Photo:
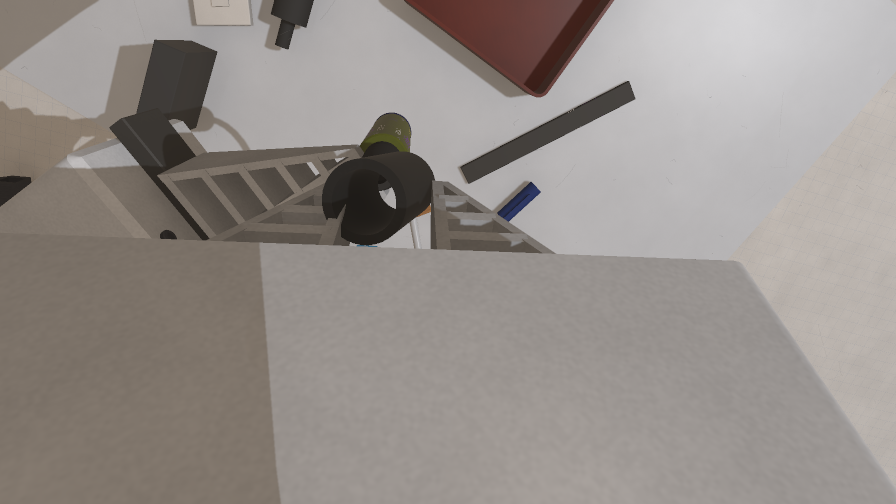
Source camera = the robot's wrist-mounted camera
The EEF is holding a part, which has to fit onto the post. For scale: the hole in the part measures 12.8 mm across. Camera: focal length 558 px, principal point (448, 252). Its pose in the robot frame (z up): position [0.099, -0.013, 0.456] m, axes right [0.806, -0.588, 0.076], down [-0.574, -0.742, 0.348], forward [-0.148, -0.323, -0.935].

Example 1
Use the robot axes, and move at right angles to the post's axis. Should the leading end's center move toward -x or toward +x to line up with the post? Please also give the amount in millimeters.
6.2 mm -x
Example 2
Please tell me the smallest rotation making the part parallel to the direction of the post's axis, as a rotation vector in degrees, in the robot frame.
[12, 6, 0]
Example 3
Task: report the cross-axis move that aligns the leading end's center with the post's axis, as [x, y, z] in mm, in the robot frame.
[-6.2, 3.9, -0.1]
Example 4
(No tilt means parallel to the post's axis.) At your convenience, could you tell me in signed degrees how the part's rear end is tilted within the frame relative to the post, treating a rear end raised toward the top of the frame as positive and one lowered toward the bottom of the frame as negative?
+6°
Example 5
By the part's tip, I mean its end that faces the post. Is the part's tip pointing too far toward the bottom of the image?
Yes
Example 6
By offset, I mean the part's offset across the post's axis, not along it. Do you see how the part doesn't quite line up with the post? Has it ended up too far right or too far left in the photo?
It's ended up too far right.
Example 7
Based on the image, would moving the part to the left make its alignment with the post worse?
No
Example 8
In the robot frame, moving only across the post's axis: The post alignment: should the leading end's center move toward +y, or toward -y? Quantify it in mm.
3.9 mm +y
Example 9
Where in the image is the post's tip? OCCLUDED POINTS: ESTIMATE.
(378, 173)
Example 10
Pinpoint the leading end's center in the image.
(402, 185)
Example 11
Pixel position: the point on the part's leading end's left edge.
(370, 184)
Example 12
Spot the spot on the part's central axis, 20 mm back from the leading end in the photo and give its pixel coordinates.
(382, 194)
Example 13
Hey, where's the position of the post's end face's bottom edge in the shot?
(379, 190)
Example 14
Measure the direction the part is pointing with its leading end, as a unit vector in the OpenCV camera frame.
[0.14, -0.21, 0.97]
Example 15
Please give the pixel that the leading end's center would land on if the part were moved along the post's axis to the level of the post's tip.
(404, 171)
